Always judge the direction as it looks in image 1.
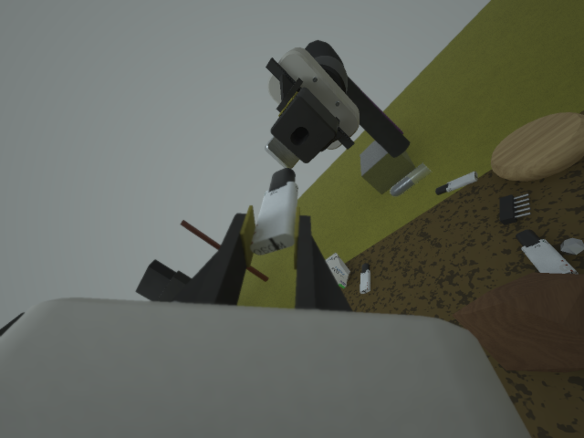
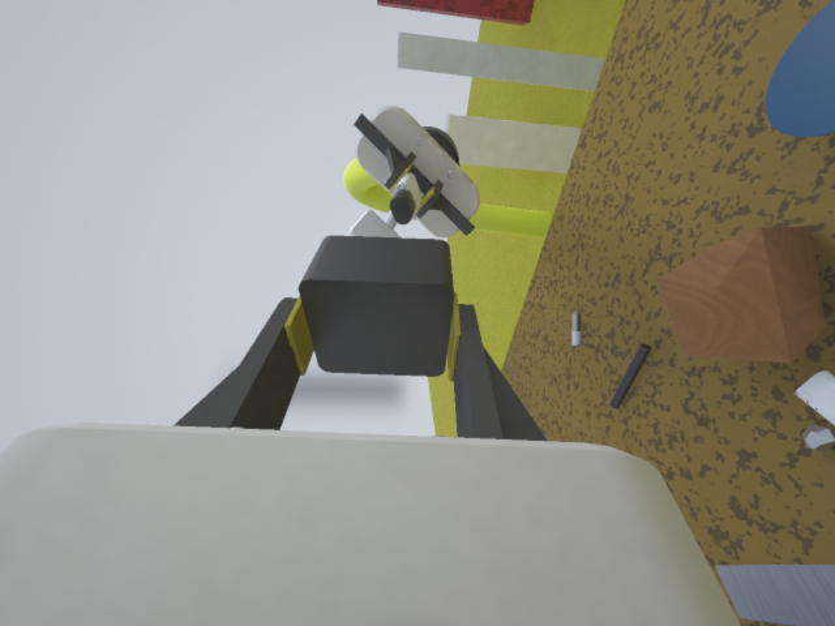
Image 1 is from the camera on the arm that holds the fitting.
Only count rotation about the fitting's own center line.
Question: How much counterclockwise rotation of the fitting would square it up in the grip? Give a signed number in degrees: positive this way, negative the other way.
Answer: -26
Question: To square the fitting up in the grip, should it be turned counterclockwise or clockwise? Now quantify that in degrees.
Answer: clockwise, 26°
